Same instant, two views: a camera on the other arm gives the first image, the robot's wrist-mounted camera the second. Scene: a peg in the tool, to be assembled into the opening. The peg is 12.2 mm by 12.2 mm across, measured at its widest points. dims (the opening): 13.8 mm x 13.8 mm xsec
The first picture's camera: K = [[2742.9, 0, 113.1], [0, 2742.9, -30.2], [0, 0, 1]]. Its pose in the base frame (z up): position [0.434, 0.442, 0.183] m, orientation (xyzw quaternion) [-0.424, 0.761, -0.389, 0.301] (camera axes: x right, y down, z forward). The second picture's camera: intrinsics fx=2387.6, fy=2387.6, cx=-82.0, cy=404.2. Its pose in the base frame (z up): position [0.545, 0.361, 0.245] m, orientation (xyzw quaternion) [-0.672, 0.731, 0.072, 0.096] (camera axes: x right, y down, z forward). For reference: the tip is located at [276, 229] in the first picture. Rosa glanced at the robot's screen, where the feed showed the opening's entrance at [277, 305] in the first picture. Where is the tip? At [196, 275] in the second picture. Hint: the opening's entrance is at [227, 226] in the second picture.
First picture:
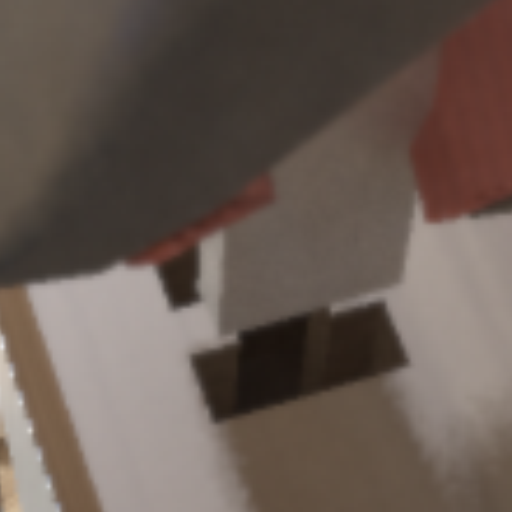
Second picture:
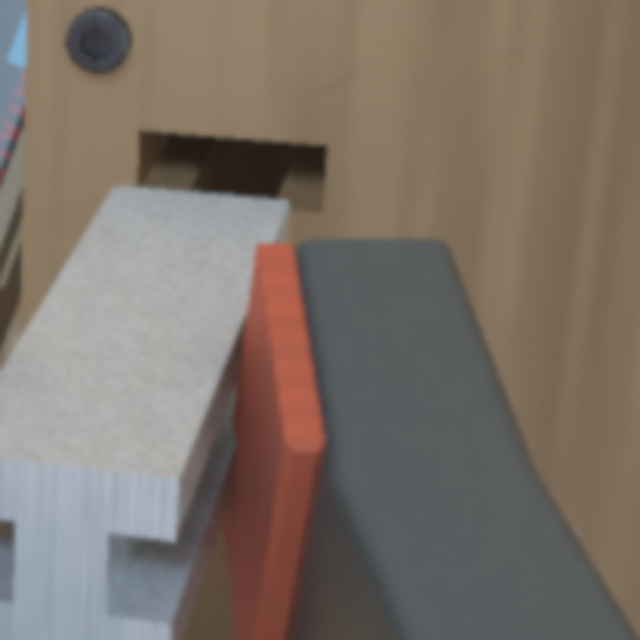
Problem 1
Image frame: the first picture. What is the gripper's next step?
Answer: It's lined up and straight, so slide it straight in.
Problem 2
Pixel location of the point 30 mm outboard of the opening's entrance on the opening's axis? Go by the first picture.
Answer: [303, 60]
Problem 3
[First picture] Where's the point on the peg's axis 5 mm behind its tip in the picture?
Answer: [280, 189]
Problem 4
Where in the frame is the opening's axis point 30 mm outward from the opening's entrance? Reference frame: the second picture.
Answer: [157, 385]
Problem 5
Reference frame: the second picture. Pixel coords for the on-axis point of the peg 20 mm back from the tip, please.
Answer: [144, 387]
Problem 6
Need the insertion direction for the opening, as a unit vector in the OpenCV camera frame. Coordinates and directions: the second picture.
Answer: [0.26, -0.40, 0.88]
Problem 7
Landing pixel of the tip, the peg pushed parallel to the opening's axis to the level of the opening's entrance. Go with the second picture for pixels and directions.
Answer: [219, 225]
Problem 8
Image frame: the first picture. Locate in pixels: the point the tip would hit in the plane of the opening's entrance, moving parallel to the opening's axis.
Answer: [268, 307]
